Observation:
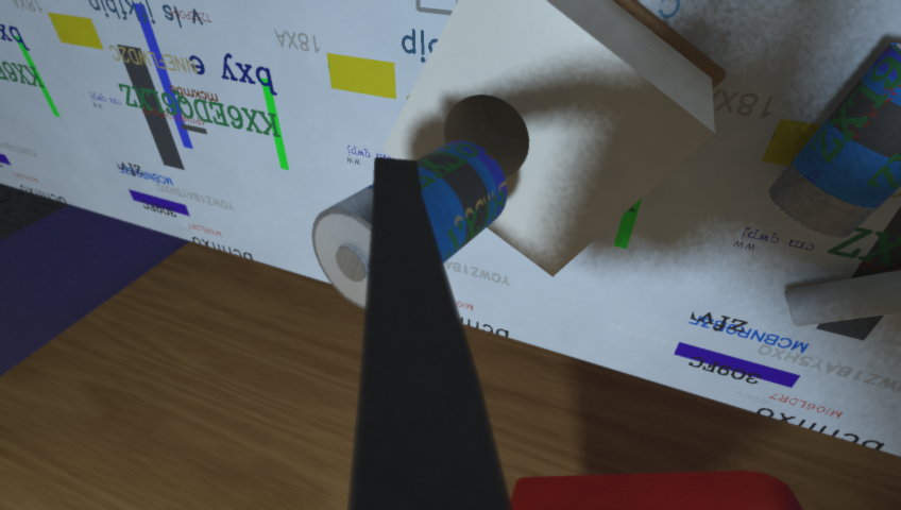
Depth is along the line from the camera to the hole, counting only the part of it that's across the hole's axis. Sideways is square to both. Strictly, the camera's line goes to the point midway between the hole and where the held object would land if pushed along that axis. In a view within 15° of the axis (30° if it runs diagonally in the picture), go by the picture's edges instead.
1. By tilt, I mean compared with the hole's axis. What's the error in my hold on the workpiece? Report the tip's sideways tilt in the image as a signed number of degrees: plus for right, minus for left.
12°

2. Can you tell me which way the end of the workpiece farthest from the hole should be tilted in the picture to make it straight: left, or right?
Right

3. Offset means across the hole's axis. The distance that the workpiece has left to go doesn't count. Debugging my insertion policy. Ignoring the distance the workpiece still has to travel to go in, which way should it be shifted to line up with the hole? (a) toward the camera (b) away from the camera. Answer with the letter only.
a

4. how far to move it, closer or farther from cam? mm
closer, 11 mm
